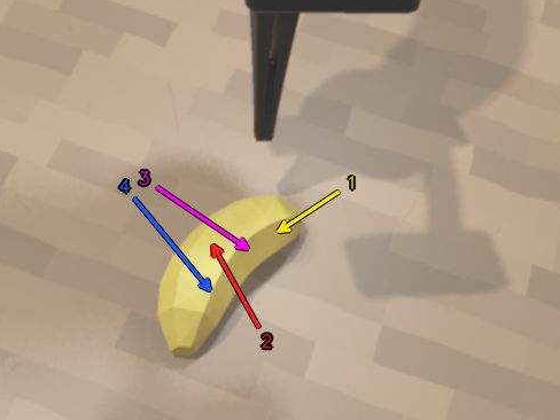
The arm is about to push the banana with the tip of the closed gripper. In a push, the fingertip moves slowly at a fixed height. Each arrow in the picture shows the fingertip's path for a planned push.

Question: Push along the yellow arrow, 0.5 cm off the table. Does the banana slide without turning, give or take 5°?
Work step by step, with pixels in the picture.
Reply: The push goes from (338, 192) to (279, 231).
In the picture, it goes mostly left.
The center of mass is at (223, 259). Projected to the push's height, it's at (222, 267).
The push's line passes through the center of mass.
Pushing left, through the center of mass, slides it with almost no turn.
Answer: Yes.
